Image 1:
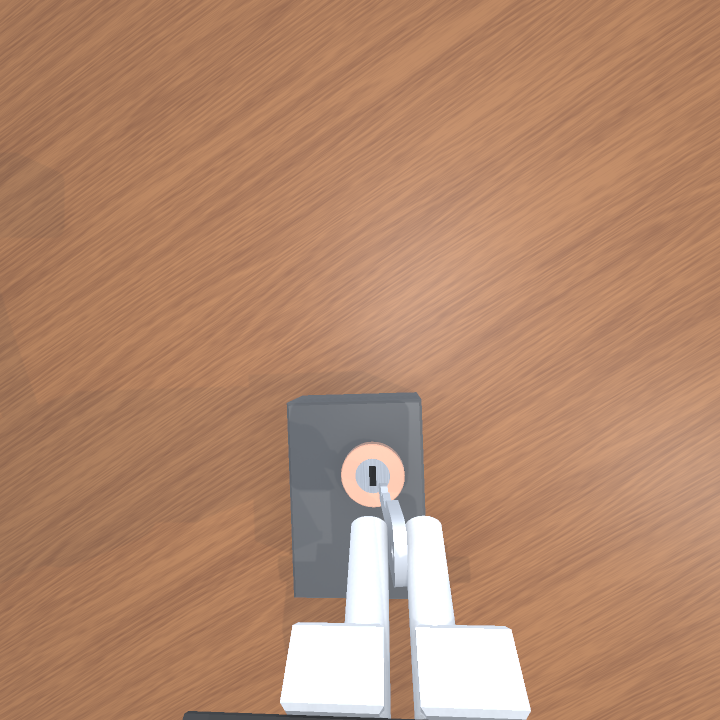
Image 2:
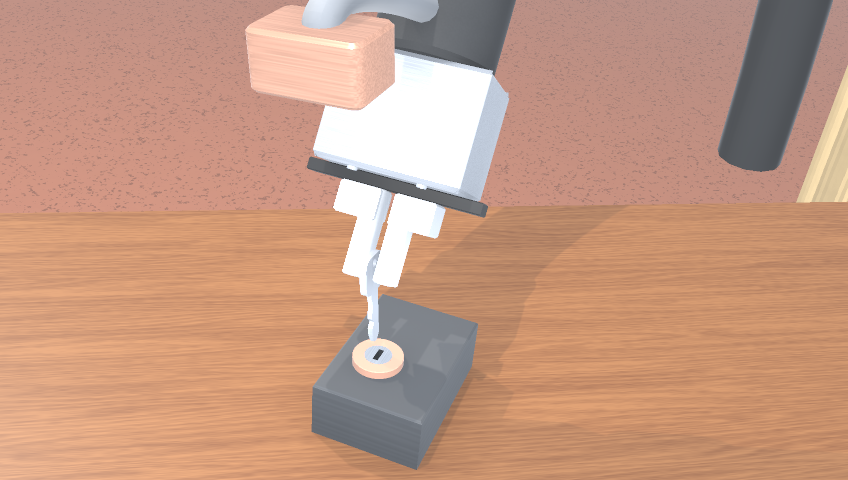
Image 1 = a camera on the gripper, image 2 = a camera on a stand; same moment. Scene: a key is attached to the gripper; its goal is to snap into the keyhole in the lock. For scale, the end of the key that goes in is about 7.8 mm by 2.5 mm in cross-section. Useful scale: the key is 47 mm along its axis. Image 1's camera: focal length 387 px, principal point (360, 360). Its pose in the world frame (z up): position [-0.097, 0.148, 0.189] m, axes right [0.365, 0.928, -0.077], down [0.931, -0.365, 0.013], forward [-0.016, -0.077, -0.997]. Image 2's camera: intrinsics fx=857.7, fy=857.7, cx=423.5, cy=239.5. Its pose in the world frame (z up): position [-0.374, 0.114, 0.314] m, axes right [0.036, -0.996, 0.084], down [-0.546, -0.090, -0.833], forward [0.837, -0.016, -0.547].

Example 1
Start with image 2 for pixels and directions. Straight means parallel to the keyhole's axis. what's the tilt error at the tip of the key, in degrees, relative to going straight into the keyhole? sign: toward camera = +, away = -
+7°
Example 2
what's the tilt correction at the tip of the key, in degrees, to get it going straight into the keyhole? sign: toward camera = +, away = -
-7°
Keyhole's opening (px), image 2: (378, 354)
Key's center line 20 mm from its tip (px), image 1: (388, 511)
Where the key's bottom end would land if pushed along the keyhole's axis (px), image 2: (372, 350)
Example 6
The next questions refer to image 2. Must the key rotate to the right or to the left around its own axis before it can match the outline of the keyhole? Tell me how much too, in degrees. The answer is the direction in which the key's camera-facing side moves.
0°
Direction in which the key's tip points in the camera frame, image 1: [-0.05, -0.09, 0.99]
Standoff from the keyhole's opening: 7 mm
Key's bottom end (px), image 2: (373, 339)
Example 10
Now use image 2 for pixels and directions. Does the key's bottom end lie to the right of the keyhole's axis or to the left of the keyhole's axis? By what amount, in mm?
Left, 3 mm
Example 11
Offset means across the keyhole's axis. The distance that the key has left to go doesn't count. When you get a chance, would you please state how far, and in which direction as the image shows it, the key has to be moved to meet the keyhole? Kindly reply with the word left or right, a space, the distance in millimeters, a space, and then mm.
right 3 mm
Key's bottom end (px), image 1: (381, 486)
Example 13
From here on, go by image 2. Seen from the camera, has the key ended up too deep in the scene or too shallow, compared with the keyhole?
Too deep
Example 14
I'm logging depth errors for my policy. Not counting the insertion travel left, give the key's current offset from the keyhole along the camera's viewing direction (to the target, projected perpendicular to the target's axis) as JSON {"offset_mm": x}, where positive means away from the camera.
{"offset_mm": 3}
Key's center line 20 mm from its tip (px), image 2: (372, 304)
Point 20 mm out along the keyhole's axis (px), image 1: (370, 494)
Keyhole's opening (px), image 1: (372, 475)
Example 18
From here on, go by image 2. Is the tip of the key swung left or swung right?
It's swung right.
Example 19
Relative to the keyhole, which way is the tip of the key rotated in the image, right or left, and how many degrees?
Right, 5 degrees
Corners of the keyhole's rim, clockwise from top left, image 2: (379, 349), (384, 350), (377, 360), (372, 358)
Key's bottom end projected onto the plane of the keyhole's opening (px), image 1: (382, 480)
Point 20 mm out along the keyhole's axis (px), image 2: (380, 322)
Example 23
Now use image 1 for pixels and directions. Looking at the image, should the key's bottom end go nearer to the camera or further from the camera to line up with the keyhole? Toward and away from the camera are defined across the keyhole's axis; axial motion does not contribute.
Nearer
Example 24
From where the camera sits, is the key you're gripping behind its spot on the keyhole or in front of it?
Behind
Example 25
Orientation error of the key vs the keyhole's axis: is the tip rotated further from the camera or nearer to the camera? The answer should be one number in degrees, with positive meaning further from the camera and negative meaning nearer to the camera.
-4
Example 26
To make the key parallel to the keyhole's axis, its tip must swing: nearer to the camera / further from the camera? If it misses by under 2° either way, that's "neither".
Further
